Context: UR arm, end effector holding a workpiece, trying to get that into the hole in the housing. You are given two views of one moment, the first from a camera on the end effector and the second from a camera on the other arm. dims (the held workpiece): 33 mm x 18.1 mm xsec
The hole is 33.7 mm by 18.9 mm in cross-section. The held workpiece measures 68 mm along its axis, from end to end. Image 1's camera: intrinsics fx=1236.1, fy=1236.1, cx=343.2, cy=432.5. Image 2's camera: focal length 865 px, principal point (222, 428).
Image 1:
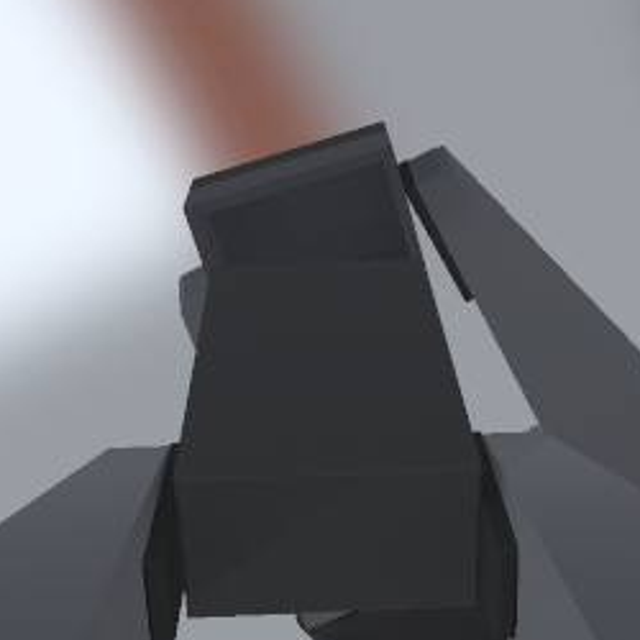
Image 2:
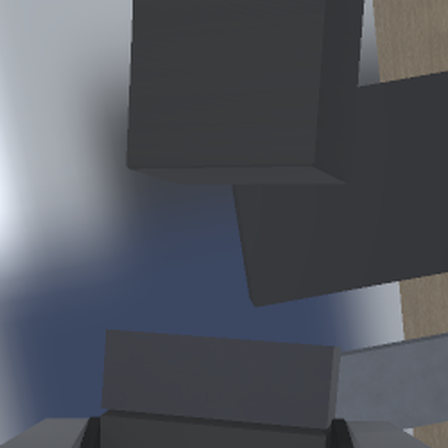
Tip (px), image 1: (319, 316)
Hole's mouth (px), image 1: (306, 239)
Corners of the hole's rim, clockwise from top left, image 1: (198, 216), (383, 160), (411, 261), (232, 314)
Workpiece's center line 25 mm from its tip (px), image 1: (322, 381)
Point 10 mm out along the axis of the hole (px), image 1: (306, 255)
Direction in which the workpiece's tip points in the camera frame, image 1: [-0.04, -0.45, 0.89]
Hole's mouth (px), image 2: (229, 338)
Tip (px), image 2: (239, 176)
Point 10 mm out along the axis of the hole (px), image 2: (234, 281)
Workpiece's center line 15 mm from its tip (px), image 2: (244, 82)
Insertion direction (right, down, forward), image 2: [-0.08, 0.99, 0.10]
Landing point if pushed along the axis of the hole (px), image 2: (226, 338)
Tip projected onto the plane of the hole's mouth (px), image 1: (317, 267)
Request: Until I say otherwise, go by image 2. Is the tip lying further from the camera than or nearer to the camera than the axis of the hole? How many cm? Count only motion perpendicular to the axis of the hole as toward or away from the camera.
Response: 0.5 cm nearer
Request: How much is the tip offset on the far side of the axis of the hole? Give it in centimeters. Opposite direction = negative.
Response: -0.5
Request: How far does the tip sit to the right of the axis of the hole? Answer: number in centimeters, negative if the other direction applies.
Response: -0.1
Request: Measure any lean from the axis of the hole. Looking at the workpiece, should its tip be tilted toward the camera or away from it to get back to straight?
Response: toward
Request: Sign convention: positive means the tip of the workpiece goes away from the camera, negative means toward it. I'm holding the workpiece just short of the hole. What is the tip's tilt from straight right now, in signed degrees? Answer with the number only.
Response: 3
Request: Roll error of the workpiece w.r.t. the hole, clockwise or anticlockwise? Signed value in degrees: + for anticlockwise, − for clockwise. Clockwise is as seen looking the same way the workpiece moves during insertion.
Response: -15
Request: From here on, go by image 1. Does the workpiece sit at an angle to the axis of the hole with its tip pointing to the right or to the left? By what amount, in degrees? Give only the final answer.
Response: 0°
